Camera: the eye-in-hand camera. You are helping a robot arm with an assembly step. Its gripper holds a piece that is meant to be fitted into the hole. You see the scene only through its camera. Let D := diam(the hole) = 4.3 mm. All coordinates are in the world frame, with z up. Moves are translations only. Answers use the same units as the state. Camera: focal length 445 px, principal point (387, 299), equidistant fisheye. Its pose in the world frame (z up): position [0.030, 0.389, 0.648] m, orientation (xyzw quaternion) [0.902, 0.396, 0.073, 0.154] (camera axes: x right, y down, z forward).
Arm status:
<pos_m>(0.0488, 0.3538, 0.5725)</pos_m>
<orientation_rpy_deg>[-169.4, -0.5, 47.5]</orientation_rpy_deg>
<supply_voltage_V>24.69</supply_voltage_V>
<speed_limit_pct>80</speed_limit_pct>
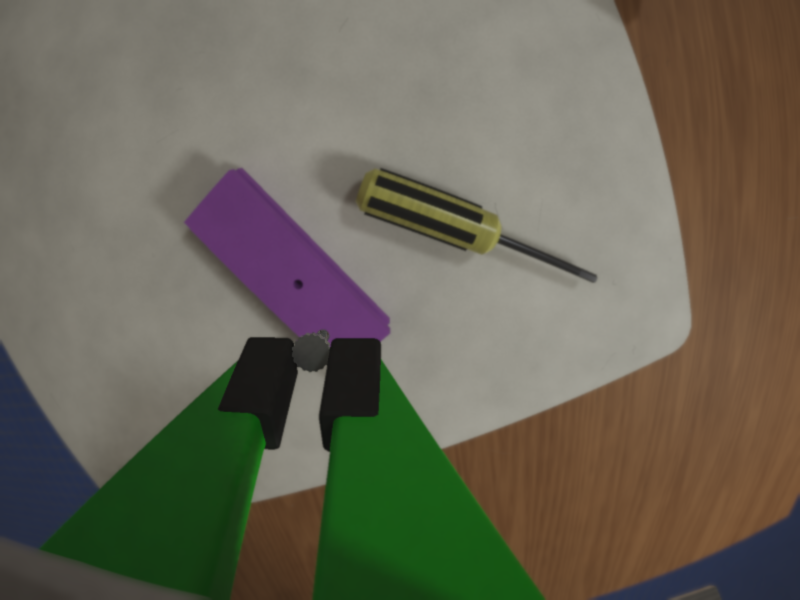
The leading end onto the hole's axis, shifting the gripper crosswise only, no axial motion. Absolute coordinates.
(0.0444, 0.3287, 0.5725)
